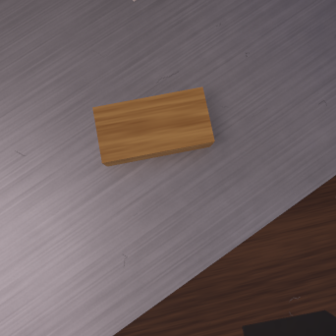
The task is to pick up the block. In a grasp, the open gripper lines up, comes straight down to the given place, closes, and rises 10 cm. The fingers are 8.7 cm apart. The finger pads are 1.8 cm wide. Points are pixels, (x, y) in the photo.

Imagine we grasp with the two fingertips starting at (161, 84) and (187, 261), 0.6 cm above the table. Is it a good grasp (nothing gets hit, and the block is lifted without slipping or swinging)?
Yes.
